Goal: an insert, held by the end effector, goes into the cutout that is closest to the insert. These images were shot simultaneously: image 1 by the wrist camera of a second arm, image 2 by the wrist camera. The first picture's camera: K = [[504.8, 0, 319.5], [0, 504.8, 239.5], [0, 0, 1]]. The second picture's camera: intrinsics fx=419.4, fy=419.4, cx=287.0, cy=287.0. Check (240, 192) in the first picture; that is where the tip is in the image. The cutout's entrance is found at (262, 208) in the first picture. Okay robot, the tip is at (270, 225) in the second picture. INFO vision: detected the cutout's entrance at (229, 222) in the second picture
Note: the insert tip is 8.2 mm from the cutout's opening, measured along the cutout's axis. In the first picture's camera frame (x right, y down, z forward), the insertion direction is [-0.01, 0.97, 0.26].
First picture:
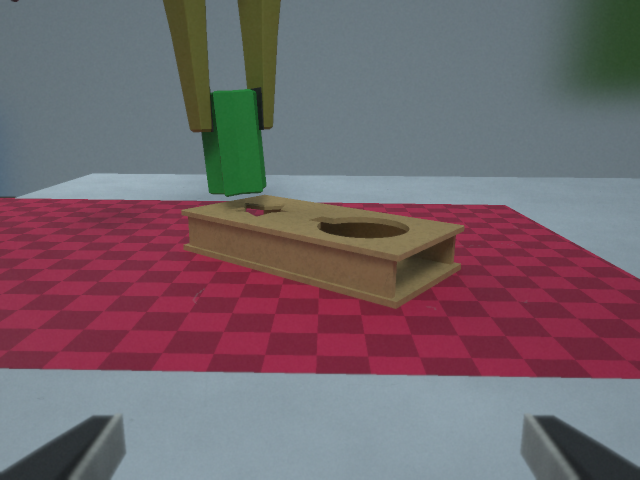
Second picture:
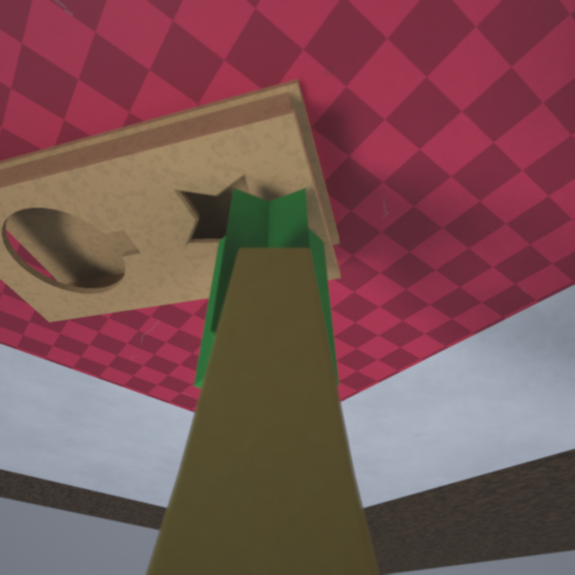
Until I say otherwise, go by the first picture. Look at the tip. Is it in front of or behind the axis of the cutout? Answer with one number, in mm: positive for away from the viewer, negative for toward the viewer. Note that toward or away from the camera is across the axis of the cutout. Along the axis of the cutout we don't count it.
11.2

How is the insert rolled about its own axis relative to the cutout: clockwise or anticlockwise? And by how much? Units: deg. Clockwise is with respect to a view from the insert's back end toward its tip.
clockwise, 16°

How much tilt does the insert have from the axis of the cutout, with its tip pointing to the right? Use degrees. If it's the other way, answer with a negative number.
5

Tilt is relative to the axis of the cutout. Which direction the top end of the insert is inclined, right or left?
It is inclined to the left.

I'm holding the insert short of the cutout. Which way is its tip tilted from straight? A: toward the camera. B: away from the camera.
A
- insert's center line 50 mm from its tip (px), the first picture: (230, 108)
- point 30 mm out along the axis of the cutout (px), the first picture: (261, 158)
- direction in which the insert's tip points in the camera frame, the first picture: [0.07, 0.97, 0.24]
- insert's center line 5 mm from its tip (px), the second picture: (270, 235)
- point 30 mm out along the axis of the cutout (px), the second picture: (214, 283)
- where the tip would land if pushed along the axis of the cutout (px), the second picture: (272, 211)
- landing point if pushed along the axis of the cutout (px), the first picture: (240, 205)

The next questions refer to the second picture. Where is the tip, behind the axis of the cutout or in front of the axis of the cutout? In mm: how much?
in front, 9.3 mm

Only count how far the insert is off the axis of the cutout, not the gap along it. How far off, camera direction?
9.3 mm too close to the camera.
